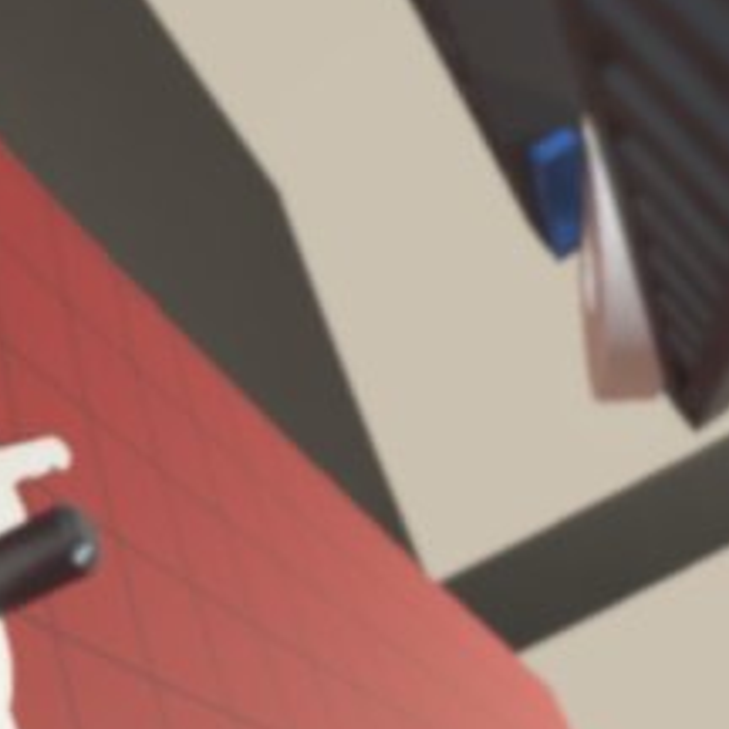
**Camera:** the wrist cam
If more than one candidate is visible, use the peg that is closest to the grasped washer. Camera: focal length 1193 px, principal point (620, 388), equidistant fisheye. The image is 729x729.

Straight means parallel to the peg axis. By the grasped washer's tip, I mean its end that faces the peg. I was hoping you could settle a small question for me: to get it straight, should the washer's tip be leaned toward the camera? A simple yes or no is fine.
Yes
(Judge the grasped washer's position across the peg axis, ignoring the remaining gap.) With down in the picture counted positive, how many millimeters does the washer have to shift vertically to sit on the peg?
2.8 mm
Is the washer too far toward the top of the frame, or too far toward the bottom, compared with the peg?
Too far toward the top
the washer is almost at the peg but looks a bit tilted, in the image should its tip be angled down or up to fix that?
its tip should be angled down.
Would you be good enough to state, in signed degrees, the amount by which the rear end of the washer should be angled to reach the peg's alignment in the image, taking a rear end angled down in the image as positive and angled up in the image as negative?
-22°
